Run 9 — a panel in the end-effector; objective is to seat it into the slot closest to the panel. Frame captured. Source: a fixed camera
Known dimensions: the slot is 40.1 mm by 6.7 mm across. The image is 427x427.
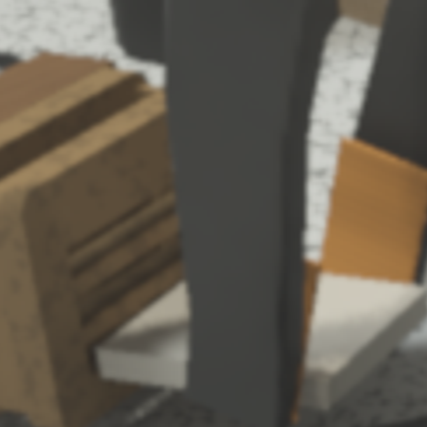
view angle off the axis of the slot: 53°
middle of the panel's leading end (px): (157, 316)
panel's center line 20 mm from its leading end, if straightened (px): (243, 331)
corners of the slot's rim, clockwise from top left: (84, 345), (212, 257), (217, 287), (90, 376)
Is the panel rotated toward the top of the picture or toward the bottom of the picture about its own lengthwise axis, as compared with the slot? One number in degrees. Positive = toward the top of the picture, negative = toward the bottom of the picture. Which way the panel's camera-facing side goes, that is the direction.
0
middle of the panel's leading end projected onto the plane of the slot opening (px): (152, 315)
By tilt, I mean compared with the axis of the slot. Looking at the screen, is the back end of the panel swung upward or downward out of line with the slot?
upward
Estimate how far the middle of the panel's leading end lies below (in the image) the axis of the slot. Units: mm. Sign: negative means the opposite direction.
0.2
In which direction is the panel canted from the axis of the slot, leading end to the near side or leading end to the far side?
near side
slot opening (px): (153, 315)
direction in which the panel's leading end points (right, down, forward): [-0.94, -0.10, 0.32]
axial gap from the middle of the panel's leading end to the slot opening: 1.3 mm
